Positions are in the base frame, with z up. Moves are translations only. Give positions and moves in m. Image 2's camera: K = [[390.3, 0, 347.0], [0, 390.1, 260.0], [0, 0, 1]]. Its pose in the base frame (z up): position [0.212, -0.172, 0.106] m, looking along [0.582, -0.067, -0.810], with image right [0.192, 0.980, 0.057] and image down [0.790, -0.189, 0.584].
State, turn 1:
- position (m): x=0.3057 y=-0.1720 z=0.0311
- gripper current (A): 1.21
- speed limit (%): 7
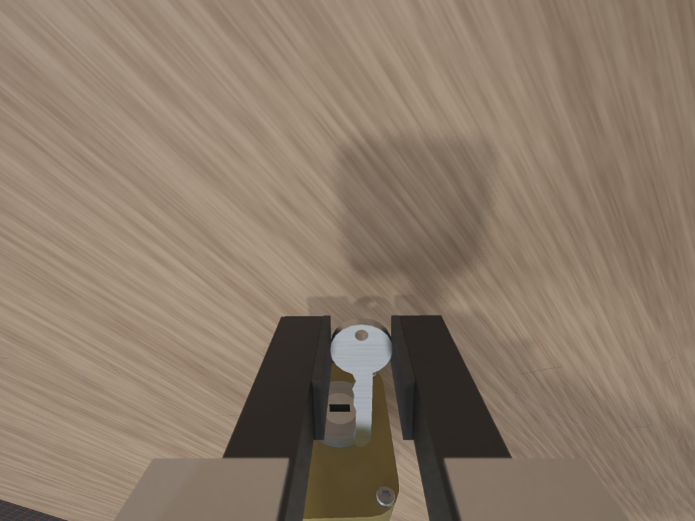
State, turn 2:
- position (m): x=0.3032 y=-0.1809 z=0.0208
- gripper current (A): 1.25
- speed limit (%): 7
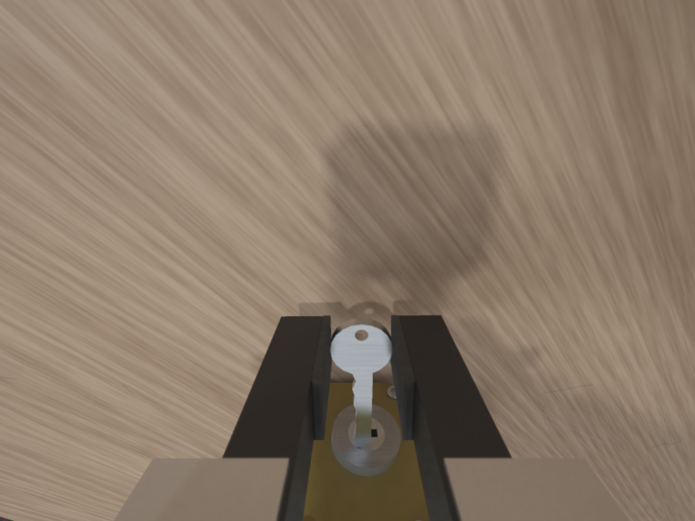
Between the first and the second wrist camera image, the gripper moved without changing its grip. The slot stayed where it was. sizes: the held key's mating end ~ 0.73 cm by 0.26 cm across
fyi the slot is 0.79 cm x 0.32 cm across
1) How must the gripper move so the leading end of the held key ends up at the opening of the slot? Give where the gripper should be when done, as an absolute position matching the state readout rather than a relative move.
x=0.3044 y=-0.1785 z=0.0166
